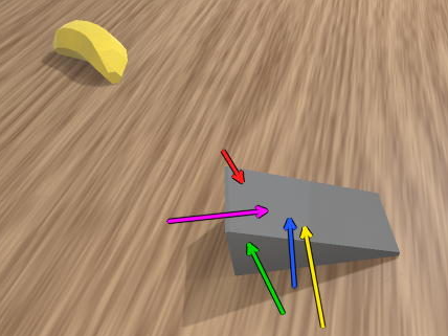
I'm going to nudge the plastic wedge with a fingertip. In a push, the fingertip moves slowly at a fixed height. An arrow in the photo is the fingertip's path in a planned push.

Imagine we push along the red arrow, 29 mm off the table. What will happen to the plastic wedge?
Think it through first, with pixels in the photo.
The push goes from (223, 151) to (241, 181).
In the photo, it goes mostly down.
The center of mass is at (290, 221). Projected to the push's height, it's at (289, 200).
The push's line passes left of the center of mass.
Pushing down, left of the center of mass, turns it counterclockwise.
Answer: It slides, and turns counterclockwise by about 15° (seen from above).
